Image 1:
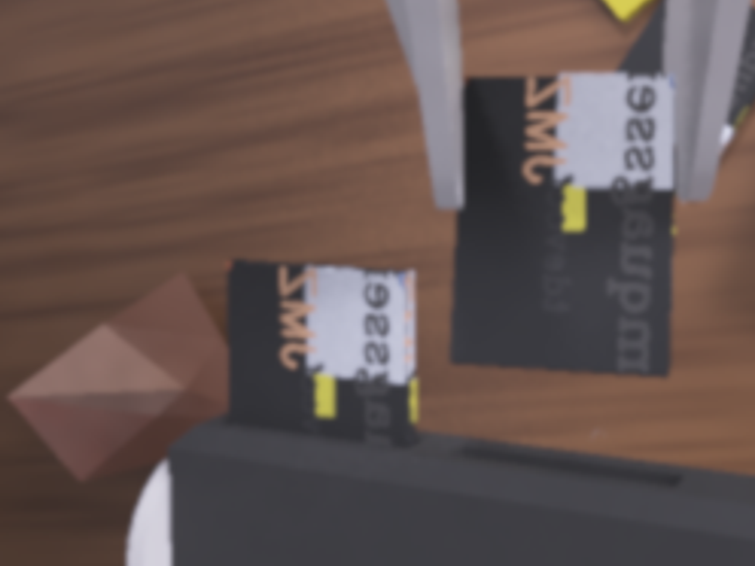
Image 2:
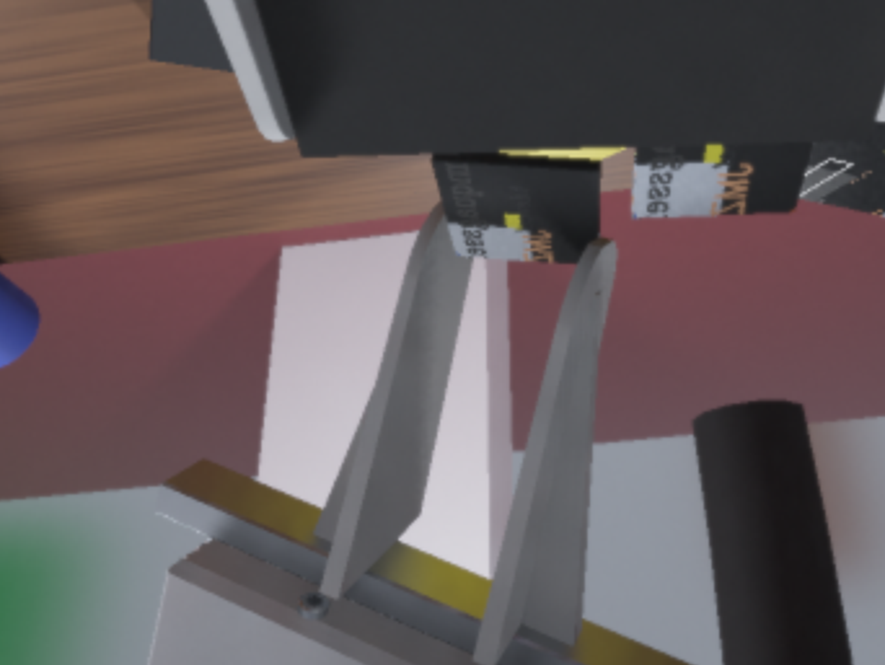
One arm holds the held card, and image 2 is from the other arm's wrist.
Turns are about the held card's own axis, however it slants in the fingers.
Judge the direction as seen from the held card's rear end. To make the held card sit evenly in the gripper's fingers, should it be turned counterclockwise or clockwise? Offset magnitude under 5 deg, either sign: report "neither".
counterclockwise

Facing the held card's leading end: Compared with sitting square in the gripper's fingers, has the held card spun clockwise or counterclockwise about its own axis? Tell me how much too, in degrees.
counterclockwise, 16 deg

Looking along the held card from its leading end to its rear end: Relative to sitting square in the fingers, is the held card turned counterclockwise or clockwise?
counterclockwise

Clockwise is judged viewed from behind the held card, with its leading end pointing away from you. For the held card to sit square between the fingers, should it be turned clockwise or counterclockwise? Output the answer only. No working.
counterclockwise
